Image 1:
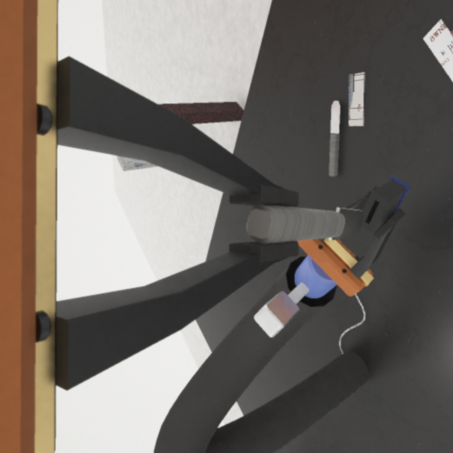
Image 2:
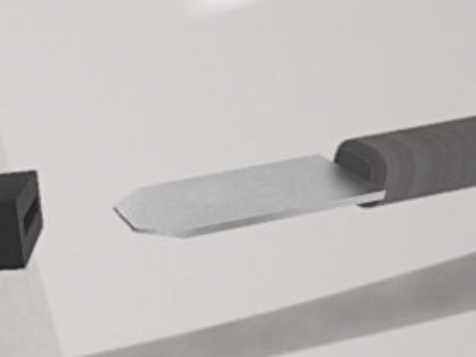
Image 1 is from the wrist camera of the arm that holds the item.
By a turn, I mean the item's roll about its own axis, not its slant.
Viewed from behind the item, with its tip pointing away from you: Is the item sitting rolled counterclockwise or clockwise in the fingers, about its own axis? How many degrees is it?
16° clockwise

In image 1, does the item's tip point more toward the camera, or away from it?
away

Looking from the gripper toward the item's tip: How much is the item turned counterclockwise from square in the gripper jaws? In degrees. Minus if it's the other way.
-16

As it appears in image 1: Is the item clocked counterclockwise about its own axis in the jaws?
no

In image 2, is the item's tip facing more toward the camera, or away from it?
toward

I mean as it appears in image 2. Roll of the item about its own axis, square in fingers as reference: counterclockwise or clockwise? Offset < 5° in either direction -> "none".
counterclockwise
